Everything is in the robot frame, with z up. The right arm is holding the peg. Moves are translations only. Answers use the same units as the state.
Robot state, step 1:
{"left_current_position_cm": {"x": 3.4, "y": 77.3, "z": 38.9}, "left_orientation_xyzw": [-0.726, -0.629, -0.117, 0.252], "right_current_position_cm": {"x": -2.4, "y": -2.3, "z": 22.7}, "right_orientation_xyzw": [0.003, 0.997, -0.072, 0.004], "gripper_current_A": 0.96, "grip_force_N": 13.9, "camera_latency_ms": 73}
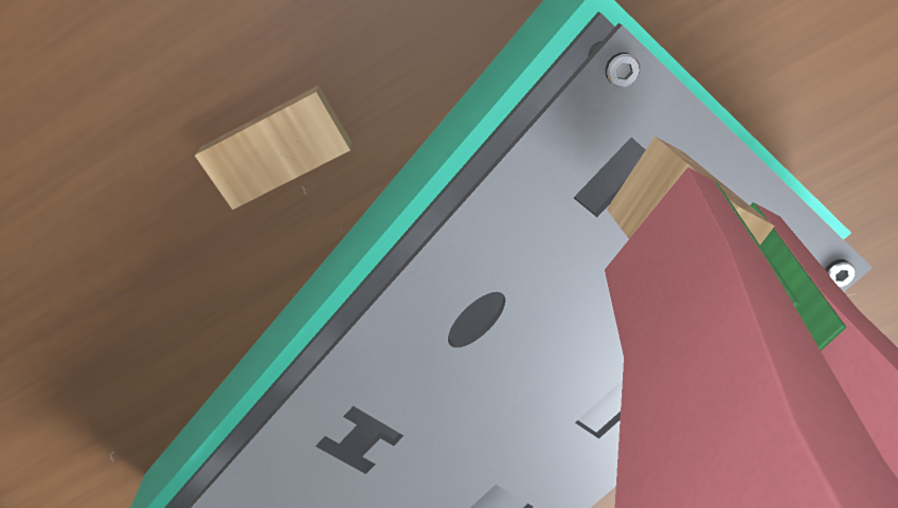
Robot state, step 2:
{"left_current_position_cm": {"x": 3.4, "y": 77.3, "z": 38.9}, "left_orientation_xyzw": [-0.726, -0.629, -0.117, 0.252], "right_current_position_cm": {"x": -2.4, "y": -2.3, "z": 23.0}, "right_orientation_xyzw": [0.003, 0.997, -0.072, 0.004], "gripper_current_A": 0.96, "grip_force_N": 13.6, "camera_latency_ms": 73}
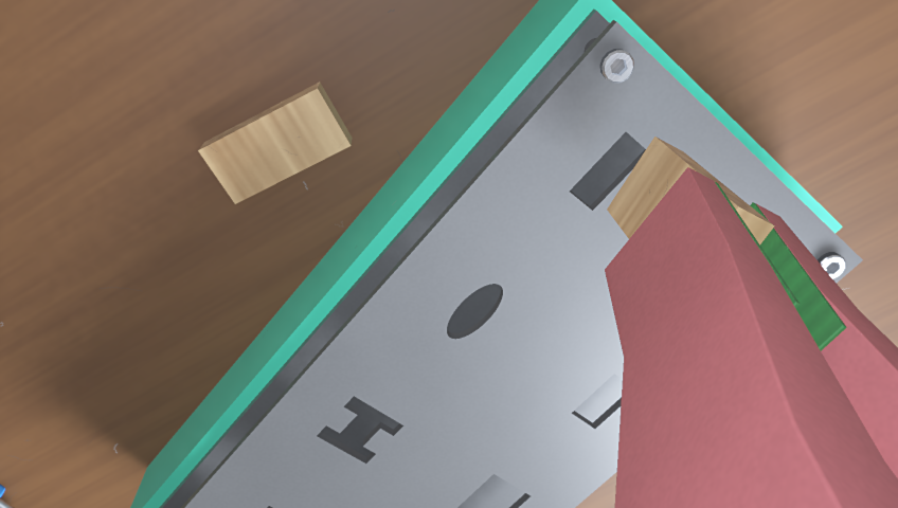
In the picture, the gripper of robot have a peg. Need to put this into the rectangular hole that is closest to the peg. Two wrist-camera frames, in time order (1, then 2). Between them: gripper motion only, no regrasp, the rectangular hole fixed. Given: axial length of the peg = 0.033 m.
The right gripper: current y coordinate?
-2.3
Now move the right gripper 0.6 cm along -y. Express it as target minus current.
{"x": 0.0, "y": -0.6, "z": 0.0}
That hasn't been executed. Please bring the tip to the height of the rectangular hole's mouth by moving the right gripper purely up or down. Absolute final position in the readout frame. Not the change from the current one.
{"x": -2.4, "y": -2.3, "z": 21.8}
